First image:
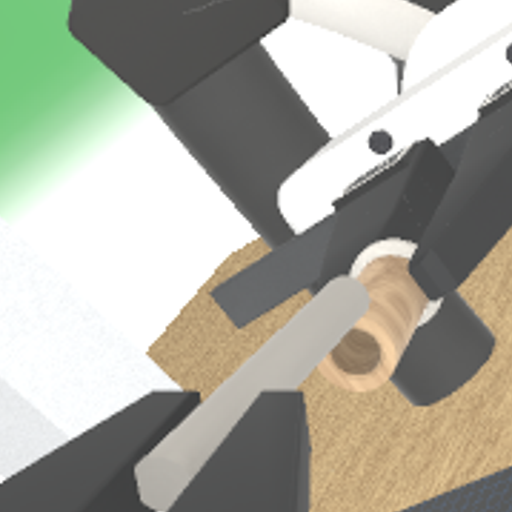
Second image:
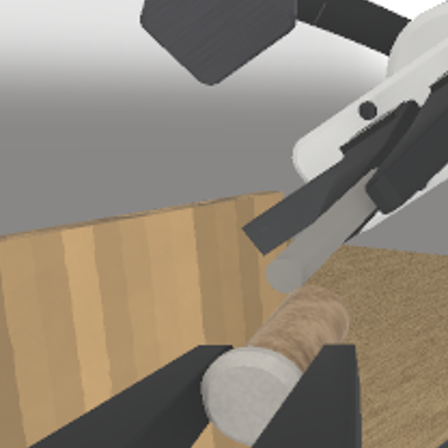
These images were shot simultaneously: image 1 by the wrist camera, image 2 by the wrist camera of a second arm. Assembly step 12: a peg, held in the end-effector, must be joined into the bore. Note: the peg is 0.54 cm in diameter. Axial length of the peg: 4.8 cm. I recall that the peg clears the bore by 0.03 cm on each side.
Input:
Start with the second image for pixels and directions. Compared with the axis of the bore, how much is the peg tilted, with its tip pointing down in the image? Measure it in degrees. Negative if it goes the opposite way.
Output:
3

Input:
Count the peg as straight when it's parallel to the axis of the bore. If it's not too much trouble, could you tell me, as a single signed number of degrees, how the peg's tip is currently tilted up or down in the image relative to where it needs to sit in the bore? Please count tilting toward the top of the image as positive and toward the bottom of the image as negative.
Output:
-3°

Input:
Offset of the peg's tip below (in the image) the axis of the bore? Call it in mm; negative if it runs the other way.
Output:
-6.2

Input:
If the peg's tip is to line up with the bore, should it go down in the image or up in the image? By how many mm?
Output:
6.2 mm down

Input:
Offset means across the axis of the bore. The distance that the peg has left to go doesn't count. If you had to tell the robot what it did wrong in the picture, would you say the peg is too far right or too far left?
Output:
I'd say it's too far left.

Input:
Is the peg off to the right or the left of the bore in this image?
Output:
The left
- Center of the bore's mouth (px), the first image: (354, 353)
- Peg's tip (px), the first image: (347, 297)
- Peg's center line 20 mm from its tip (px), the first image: (285, 361)
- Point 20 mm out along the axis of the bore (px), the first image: (312, 422)
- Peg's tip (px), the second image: (284, 276)
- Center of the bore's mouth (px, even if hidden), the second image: (315, 317)
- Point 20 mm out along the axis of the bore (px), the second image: (348, 272)
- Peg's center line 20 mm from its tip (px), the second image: (330, 230)
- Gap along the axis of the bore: 0.4 mm
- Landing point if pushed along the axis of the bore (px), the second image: (283, 277)
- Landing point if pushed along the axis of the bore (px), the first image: (348, 296)

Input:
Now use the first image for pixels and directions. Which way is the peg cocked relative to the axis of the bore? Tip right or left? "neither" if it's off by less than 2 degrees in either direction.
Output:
Right

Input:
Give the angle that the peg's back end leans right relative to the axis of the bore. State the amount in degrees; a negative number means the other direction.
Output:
-6
